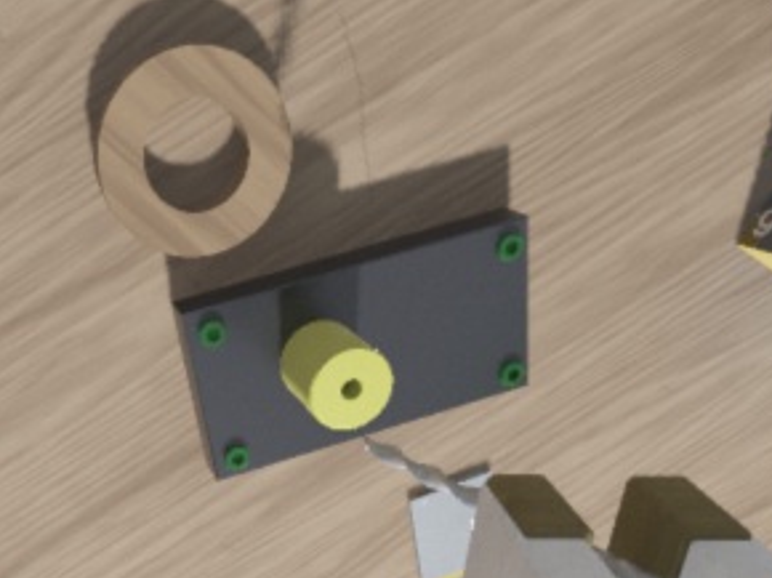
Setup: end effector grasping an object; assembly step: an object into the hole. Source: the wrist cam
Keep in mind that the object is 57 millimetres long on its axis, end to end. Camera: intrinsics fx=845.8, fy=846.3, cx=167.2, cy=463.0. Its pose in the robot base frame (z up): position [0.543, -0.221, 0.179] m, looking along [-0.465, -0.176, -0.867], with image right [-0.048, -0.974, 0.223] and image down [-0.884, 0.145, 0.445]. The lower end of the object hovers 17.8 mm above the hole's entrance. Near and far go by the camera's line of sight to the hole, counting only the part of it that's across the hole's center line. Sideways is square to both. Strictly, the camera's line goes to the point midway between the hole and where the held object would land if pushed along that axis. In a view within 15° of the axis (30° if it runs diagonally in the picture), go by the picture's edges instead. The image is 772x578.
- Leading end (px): (367, 442)
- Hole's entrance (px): (352, 389)
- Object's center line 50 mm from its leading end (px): (615, 570)
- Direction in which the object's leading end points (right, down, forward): [-0.55, -0.39, 0.74]
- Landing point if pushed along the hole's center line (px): (331, 406)
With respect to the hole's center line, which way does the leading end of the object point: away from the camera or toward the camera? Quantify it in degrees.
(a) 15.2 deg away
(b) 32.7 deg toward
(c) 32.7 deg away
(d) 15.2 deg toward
d
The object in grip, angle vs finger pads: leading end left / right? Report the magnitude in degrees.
Left, 32.7 deg
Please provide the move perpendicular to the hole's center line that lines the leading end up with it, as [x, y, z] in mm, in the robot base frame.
[3.2, -4.4, 0.0]
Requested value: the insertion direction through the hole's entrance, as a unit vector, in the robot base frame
[0.00, 0.00, -1.00]
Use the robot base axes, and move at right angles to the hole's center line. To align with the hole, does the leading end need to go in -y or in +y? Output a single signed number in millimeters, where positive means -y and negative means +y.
4
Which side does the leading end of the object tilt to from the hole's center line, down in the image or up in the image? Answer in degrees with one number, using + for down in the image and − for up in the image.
13.5
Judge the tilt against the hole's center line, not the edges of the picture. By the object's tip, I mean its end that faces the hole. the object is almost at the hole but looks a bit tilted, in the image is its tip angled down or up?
its tip is angled down.
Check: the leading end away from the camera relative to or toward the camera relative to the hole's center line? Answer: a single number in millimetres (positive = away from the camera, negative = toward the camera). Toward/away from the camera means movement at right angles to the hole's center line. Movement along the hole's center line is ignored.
-1
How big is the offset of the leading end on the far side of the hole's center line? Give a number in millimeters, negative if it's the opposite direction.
-1
